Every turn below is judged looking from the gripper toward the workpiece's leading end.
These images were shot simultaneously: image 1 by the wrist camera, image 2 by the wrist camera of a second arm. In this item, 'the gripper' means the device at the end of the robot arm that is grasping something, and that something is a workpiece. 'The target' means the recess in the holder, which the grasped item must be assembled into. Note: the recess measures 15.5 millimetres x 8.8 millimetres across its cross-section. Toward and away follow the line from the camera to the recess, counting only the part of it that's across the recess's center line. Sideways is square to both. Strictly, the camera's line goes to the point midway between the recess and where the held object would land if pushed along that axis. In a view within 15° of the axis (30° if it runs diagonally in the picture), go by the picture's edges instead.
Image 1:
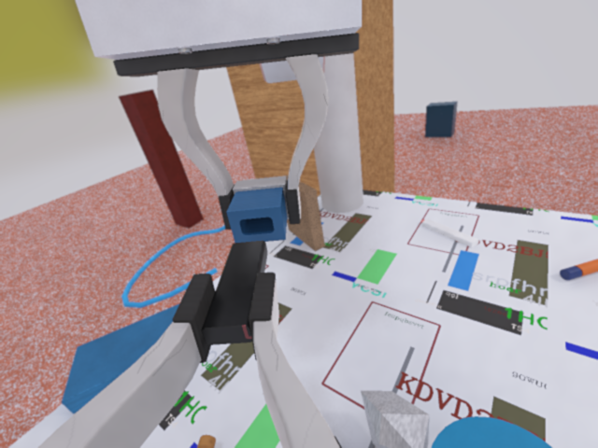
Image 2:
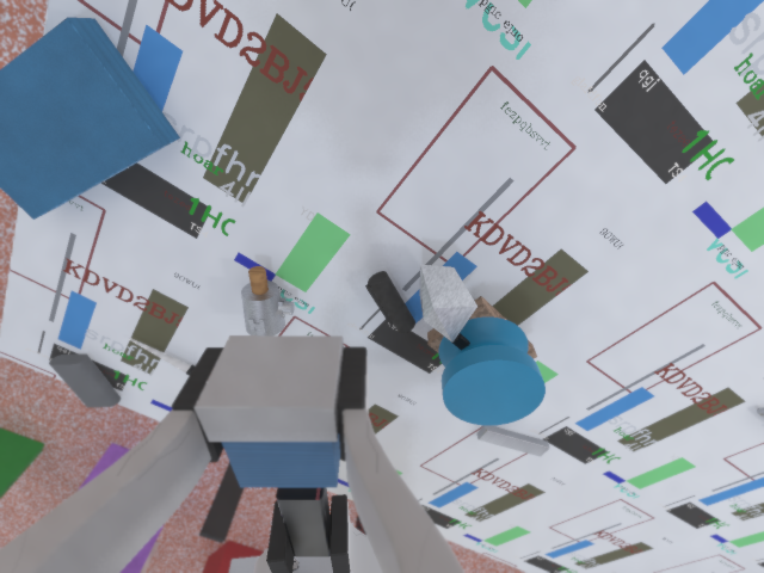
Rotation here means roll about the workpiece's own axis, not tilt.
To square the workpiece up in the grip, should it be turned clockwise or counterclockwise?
Clockwise
